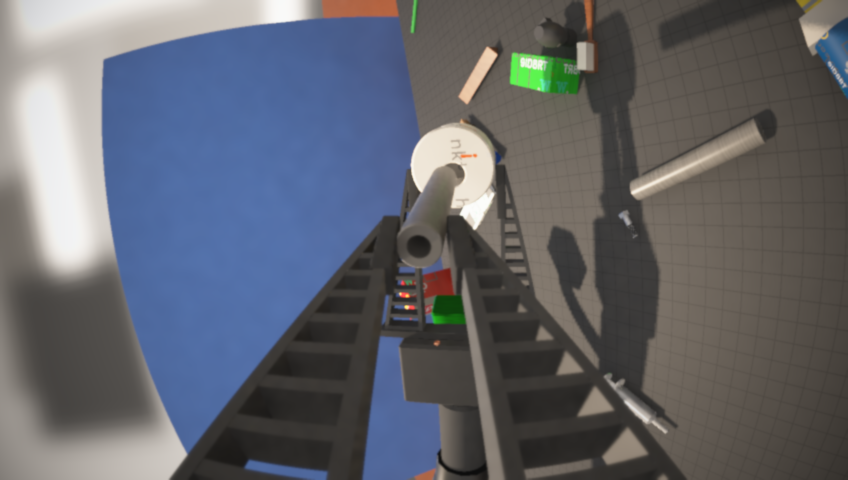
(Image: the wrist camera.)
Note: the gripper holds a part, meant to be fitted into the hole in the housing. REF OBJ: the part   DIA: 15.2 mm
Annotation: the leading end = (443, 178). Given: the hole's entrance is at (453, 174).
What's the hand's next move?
Tilt the part's back end 5° left, pivoting on its leading end. Move the part 2.0 mm right and 2.8 mm down in the image. Then push it straight in.
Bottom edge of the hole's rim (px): (452, 186)
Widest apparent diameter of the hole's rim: 25 px
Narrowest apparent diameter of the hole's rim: 24 px
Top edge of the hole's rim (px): (453, 162)
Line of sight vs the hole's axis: 14°
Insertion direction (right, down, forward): [0.20, -0.35, 0.91]
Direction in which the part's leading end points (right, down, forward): [0.11, -0.35, 0.93]

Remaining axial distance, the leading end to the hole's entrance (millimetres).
Unclear when looking along the axis: roughly 21 to 46 mm. A side view would settle it.
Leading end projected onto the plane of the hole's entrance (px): (450, 170)
